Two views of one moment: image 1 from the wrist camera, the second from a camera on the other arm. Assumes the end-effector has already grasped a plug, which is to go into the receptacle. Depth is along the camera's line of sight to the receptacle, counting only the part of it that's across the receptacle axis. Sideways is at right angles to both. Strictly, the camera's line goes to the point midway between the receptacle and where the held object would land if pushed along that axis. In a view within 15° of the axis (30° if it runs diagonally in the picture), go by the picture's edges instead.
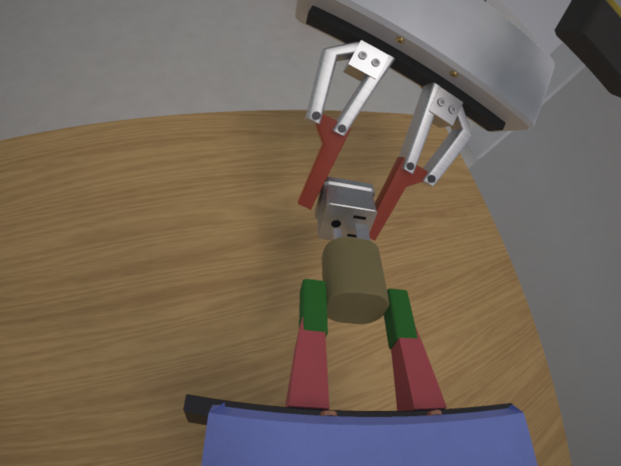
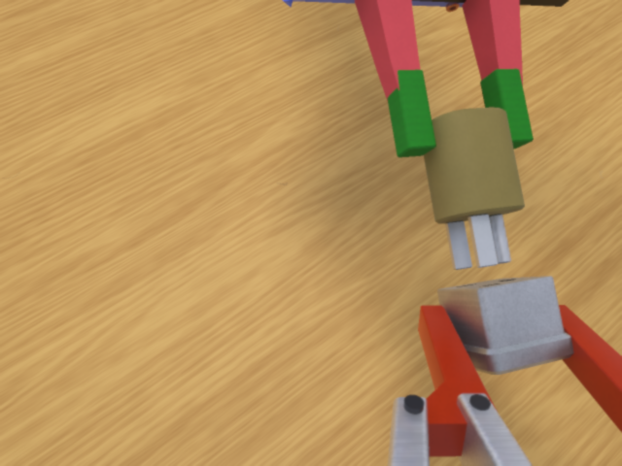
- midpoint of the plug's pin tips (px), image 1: (347, 232)
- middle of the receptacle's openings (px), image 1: (347, 225)
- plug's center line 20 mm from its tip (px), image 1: (351, 260)
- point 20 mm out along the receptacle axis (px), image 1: (350, 252)
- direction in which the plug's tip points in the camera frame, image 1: [0.00, -0.66, 0.75]
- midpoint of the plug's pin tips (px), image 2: (488, 265)
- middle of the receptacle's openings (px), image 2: (491, 282)
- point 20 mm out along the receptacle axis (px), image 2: (480, 221)
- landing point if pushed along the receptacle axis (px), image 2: (491, 282)
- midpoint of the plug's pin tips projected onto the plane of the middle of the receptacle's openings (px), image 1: (347, 225)
